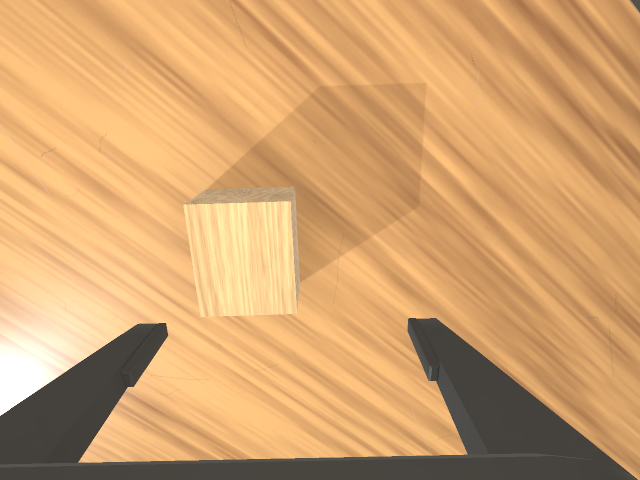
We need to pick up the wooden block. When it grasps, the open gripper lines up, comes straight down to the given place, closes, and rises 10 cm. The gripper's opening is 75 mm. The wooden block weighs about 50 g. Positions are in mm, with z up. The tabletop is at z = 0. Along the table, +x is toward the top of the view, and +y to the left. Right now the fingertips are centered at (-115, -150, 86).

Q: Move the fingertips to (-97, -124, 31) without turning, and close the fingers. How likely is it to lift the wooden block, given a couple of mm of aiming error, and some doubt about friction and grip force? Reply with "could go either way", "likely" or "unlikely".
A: likely
